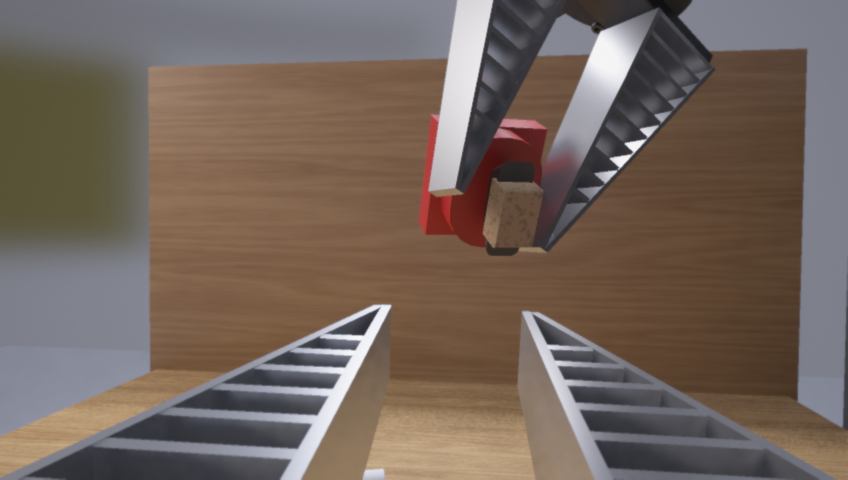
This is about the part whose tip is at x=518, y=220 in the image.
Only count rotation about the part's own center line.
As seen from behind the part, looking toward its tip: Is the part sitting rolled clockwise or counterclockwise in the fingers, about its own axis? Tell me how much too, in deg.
31.9° clockwise
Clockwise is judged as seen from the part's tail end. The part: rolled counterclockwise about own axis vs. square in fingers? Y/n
No
